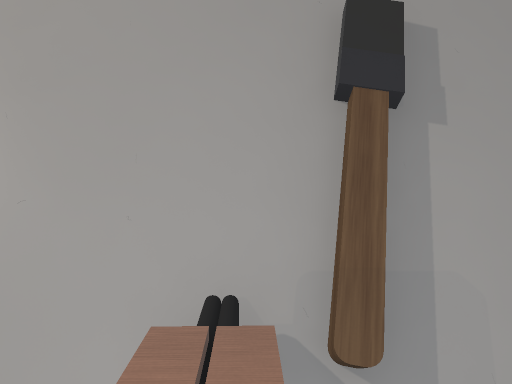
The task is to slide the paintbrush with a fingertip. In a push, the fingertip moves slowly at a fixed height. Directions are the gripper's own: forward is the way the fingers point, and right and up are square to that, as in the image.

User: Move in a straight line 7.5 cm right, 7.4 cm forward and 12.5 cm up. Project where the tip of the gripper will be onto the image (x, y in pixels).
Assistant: [364, 48]

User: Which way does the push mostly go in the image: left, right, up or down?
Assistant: up

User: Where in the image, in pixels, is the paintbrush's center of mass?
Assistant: [366, 118]

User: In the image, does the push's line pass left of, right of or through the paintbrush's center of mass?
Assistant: Left of it

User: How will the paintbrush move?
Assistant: It slides, and turns clockwise by about 10° (seen from above).
